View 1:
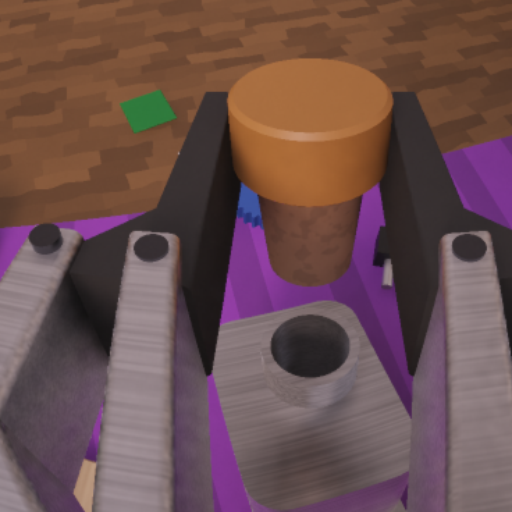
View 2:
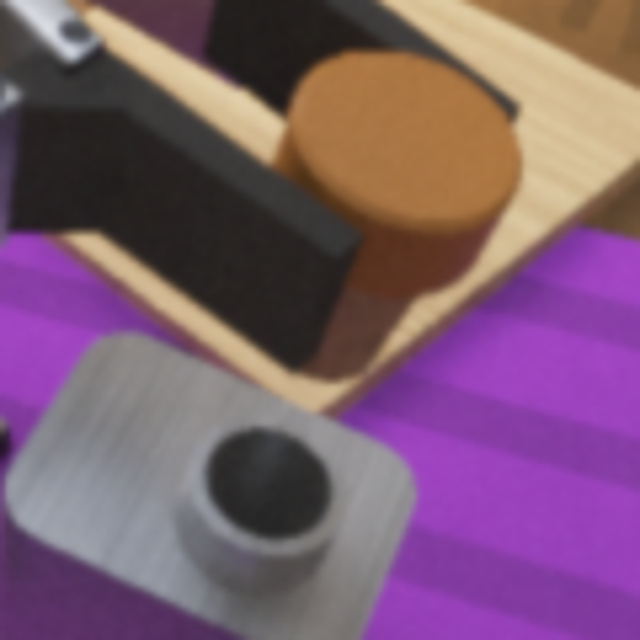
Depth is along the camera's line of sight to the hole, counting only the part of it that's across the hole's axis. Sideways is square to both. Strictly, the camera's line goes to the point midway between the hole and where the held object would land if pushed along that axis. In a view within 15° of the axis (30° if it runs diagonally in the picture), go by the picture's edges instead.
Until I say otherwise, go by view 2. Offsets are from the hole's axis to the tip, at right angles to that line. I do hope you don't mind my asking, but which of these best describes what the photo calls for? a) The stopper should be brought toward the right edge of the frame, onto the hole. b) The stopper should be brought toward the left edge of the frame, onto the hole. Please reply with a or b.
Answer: a
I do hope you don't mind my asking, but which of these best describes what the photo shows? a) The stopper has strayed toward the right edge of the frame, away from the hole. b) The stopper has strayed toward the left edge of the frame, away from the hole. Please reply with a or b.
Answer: b
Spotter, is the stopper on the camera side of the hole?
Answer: No
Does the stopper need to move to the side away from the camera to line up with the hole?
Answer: No
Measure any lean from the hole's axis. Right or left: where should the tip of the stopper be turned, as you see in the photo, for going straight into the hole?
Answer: right
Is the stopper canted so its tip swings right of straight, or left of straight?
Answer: Left
